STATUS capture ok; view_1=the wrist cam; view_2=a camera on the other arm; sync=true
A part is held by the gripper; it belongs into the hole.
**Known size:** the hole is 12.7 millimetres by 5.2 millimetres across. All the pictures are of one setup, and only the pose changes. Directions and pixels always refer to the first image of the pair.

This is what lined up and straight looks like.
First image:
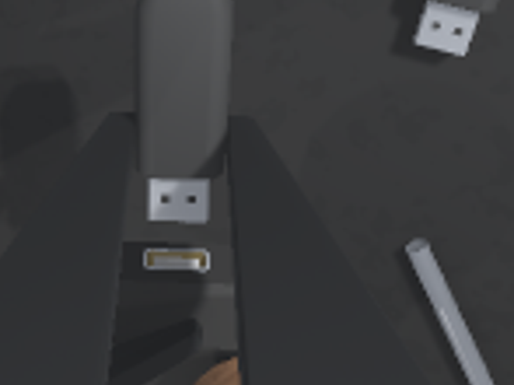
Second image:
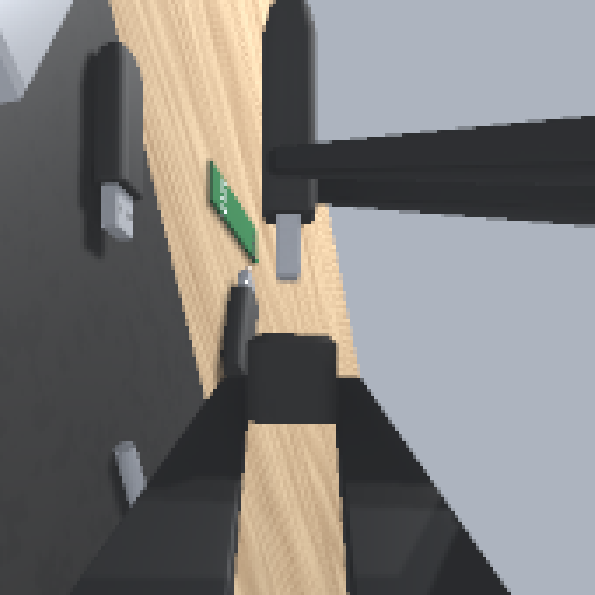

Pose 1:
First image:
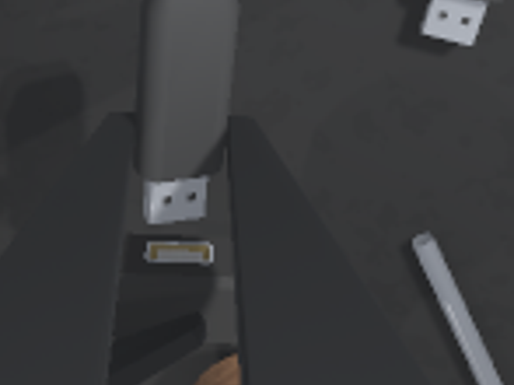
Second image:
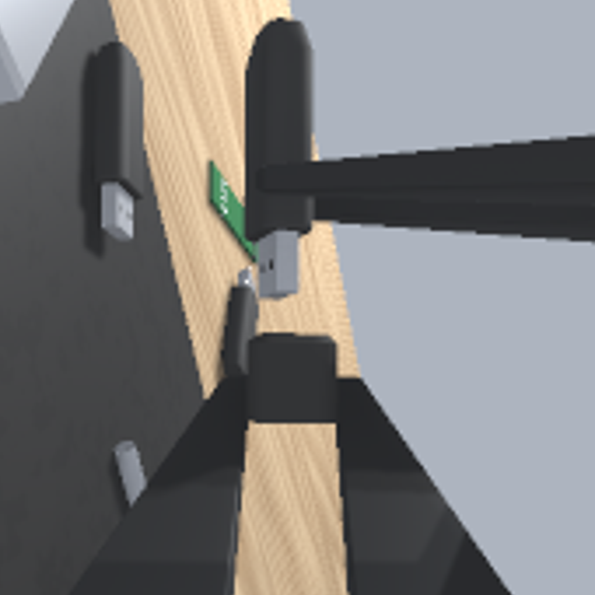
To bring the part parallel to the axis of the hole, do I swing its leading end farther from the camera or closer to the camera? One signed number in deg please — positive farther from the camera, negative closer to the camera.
0
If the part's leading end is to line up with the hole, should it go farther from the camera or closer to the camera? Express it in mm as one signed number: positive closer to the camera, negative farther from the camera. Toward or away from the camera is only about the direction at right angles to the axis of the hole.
+2.2
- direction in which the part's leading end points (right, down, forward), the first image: [-0.05, 0.90, 0.44]
